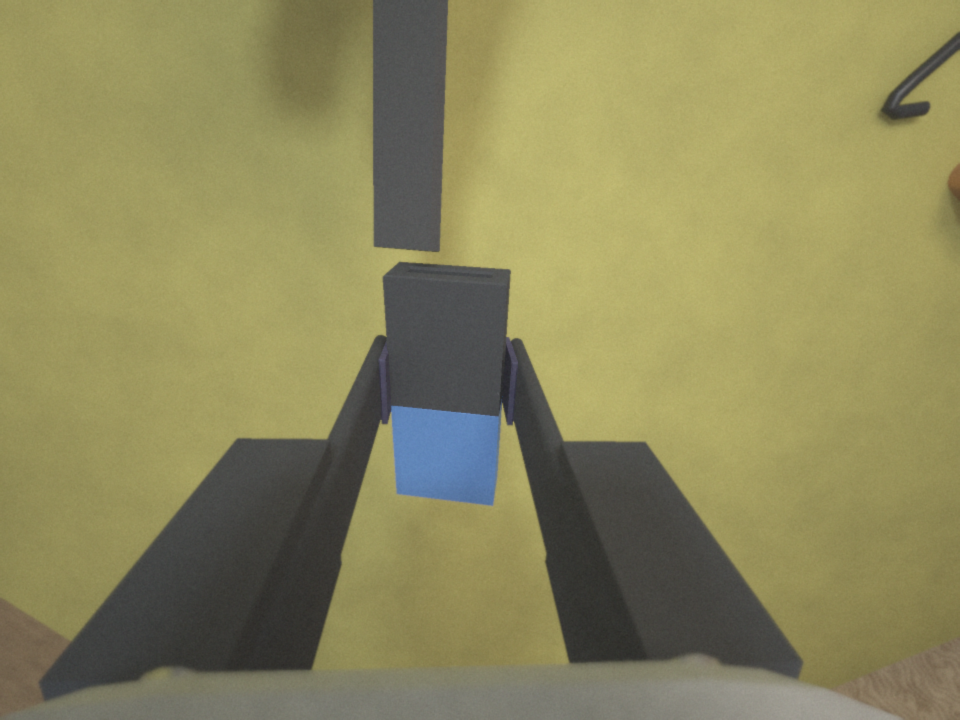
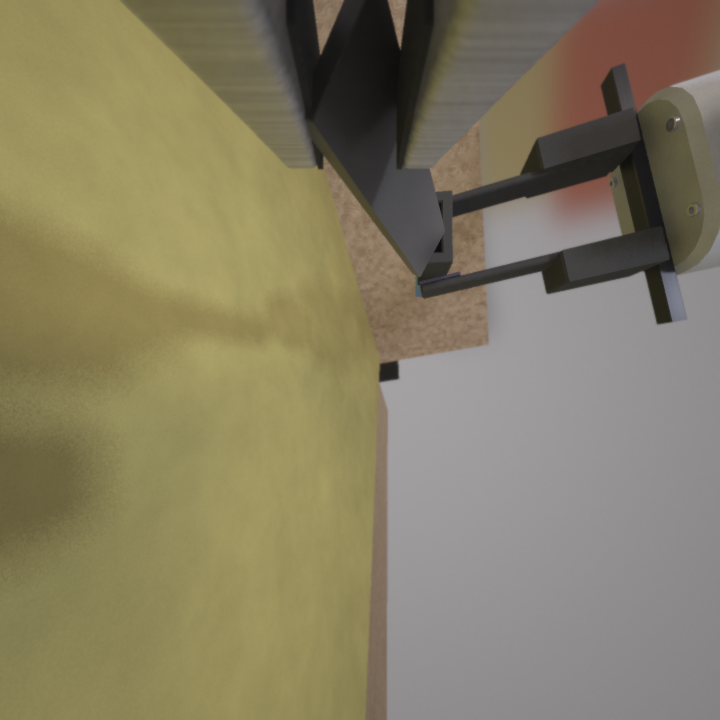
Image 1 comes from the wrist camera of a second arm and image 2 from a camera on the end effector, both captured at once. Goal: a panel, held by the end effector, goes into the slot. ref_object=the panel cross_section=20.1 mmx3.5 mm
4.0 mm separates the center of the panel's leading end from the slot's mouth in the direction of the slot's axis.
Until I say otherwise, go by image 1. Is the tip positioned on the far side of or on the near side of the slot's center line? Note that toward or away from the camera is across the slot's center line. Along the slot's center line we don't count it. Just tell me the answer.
far side

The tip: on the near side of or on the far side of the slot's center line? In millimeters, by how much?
far side, 6 mm

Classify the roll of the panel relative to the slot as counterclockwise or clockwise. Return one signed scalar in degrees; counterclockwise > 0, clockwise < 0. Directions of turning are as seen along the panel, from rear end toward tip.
-30

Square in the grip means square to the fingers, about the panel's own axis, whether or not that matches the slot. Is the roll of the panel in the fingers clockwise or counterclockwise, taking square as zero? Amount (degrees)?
clockwise, 30°

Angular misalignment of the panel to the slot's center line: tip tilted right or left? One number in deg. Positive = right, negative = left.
-3

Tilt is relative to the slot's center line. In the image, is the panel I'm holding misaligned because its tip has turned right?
No

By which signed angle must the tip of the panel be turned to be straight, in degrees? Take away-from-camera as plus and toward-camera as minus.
+12°

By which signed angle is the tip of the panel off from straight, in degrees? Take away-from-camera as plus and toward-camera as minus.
-12°
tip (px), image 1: [405, 249]
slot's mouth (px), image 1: [449, 271]
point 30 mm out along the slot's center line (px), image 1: [449, 136]
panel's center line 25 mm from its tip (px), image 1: [406, 141]
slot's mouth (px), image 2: [436, 226]
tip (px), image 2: [428, 252]
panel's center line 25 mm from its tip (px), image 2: [417, 228]
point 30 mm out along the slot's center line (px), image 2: [445, 187]
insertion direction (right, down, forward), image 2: [0.14, 0.01, 0.99]
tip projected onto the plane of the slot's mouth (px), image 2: [428, 256]
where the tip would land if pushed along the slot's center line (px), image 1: [405, 264]

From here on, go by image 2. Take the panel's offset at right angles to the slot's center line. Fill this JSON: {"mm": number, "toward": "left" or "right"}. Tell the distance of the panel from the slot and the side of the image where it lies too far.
{"mm": 1, "toward": "left"}
